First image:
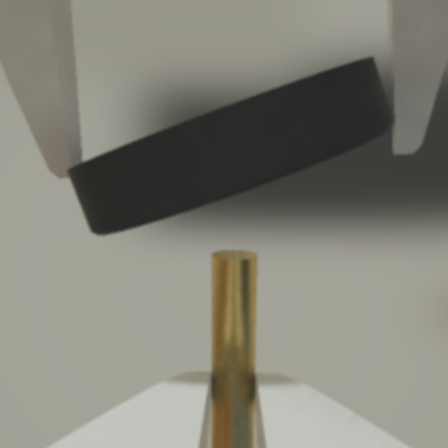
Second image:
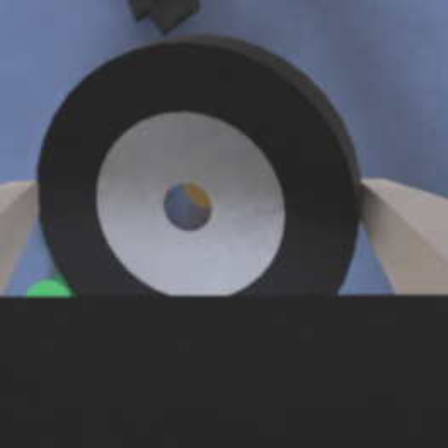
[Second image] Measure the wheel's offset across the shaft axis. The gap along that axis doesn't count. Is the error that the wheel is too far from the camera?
No

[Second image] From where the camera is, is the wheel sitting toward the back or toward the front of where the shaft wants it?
front

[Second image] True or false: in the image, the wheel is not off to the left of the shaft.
True

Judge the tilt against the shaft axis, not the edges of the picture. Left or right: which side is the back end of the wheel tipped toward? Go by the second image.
Left

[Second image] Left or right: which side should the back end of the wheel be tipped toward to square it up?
Right

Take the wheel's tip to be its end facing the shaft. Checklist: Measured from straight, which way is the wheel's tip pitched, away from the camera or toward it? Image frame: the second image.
The tip is pitched 6.7° away from the camera.

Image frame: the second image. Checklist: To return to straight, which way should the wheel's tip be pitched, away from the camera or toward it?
The tip should be pitched 6.7° toward the camera.
